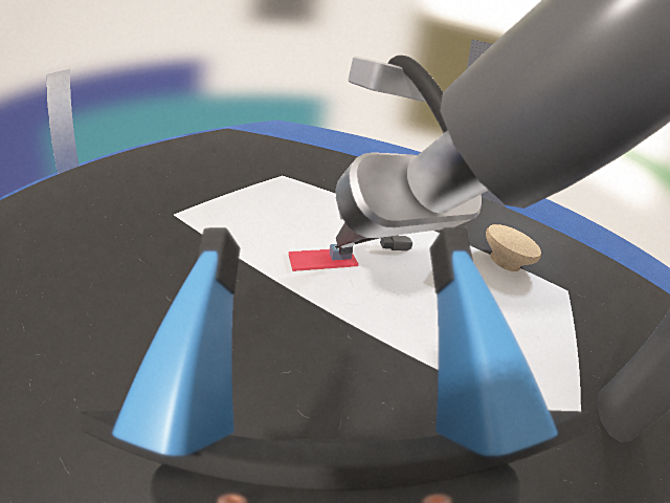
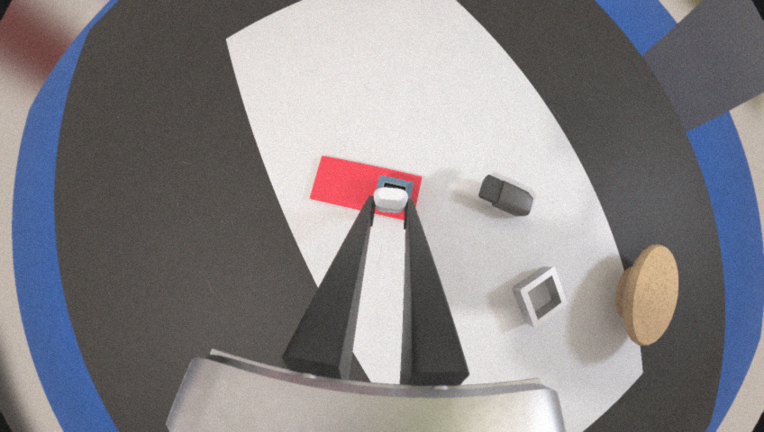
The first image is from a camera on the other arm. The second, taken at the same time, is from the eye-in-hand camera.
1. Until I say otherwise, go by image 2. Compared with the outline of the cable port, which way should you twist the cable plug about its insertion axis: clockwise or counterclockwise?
Twist it clockwise.

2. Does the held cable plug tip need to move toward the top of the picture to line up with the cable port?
yes

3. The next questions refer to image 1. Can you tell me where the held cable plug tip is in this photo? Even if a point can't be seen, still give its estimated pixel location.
(345,253)

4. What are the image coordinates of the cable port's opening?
(341,247)

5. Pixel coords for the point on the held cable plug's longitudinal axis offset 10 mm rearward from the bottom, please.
(346,245)

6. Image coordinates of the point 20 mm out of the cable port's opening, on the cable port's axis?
(343,232)

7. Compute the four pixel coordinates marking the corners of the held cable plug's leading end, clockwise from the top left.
(338,252), (350,251), (351,253), (340,255)

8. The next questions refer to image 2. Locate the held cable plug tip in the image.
(389,208)

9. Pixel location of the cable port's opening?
(394,188)

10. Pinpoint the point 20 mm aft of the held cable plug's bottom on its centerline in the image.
(390,203)

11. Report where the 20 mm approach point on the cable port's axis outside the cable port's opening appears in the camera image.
(395,180)

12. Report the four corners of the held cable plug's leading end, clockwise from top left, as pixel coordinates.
(379,204), (401,205), (400,213), (378,211)

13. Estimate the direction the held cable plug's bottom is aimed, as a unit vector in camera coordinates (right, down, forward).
[0.02, 0.13, 0.99]

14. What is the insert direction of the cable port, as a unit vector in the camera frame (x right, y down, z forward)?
[0.02, 0.13, 0.99]

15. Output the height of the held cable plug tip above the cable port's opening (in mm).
1.0 mm

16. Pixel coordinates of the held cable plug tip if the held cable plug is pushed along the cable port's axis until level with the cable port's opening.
(389,209)

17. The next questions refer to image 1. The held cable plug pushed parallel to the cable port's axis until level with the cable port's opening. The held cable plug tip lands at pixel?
(345,253)

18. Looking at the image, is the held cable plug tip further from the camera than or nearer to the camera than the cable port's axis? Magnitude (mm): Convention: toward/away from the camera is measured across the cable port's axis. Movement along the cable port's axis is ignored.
nearer, 13.5 mm
